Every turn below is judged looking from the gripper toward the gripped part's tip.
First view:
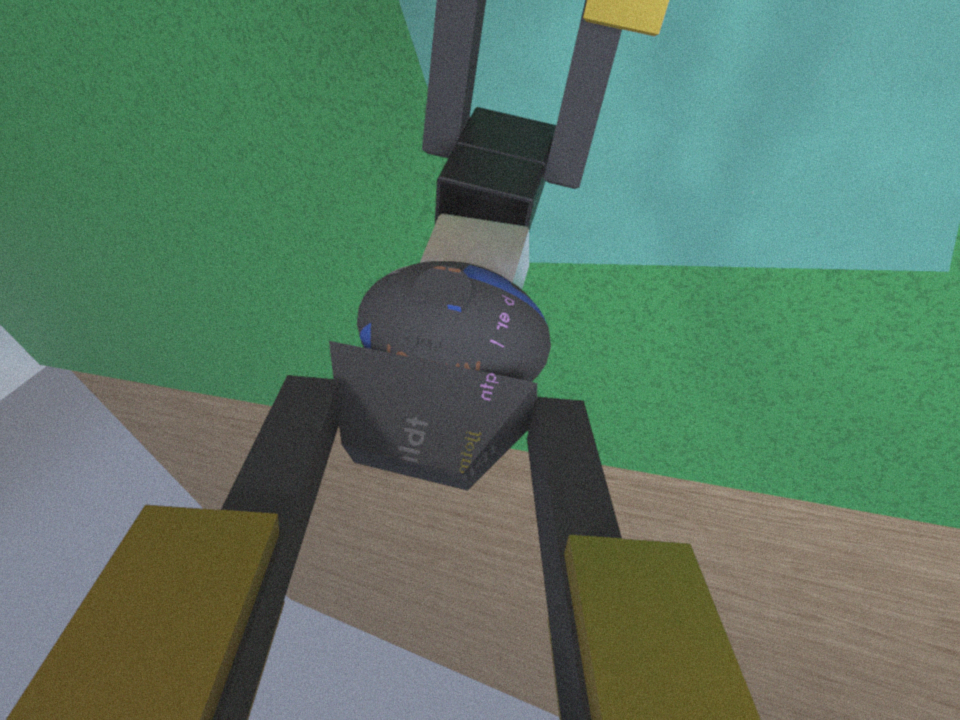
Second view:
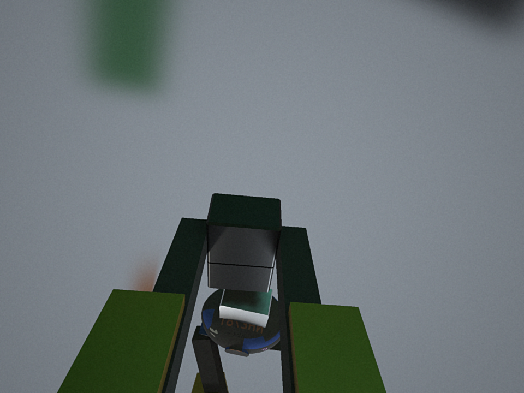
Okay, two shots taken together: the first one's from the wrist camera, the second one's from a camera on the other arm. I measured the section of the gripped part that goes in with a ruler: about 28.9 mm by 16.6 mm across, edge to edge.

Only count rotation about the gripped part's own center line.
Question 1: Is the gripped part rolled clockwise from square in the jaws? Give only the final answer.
no
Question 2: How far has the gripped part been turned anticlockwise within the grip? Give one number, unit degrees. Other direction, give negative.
10
